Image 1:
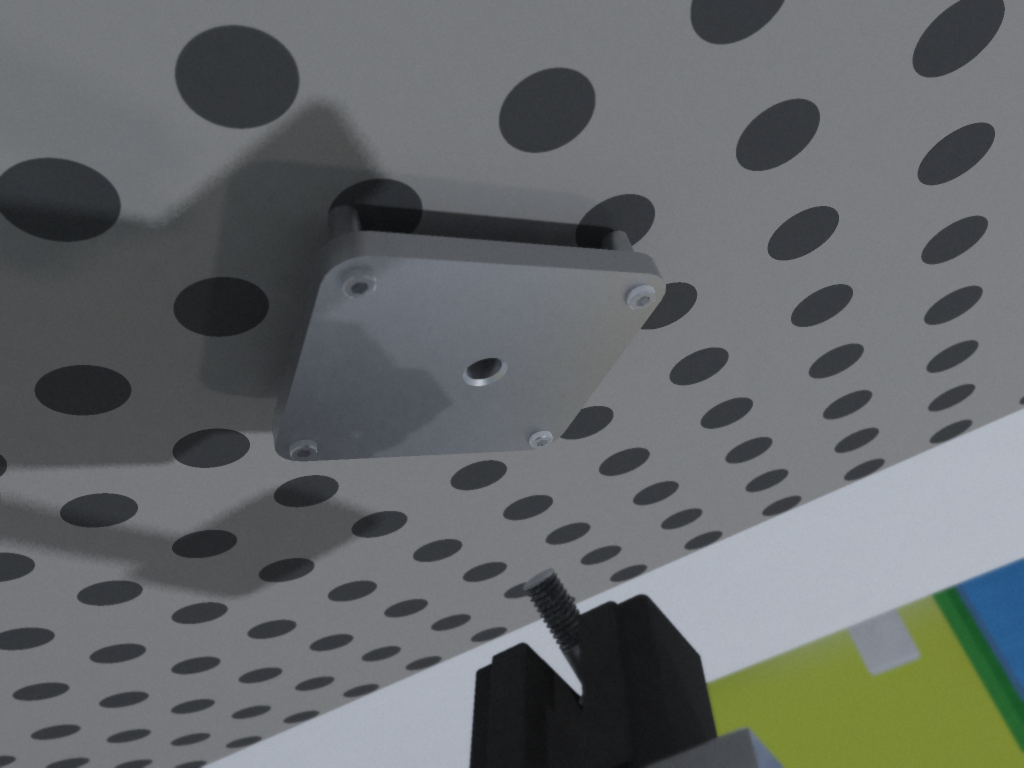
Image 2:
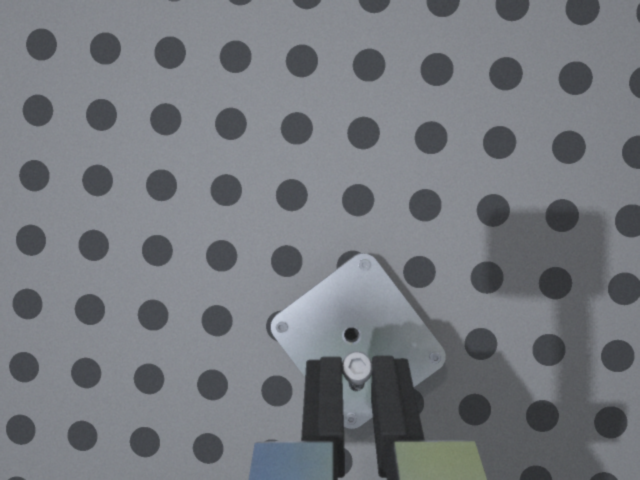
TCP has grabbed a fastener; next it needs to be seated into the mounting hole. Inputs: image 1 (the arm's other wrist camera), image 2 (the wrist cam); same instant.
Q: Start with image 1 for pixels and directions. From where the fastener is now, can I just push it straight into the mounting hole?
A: Not yet. Tilt the fastener's rear end 14 degrees left and 30 degrees closer to the camera, pivoting on its tip. Shift the fastener 2.1 mm right and 4.8 mm farther from the camera. Then slide it straight in.
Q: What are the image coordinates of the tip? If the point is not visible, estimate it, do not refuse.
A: (537, 577)
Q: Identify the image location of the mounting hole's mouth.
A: (485, 372)
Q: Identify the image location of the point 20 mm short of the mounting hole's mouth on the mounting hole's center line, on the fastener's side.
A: (514, 461)
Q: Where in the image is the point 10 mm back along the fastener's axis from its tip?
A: (571, 632)
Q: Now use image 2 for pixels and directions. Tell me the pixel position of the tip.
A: (356, 382)
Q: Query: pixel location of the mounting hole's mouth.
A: (351, 335)
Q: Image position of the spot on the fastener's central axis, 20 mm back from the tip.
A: (357, 369)
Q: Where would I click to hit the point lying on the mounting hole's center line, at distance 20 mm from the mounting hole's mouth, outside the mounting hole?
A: (353, 348)
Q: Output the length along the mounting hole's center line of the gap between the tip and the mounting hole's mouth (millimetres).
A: 43.1 mm
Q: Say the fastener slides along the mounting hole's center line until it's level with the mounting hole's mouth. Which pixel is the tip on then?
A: (351, 346)
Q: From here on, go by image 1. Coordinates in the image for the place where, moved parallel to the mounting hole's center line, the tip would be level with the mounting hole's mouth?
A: (470, 361)
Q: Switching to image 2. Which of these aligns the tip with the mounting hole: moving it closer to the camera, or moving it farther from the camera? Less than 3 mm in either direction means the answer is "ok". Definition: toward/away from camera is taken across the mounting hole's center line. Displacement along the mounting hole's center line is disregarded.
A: Closer
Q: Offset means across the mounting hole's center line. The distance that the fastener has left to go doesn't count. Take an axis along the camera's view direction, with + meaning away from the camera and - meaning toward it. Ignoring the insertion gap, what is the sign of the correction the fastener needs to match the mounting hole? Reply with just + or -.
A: -
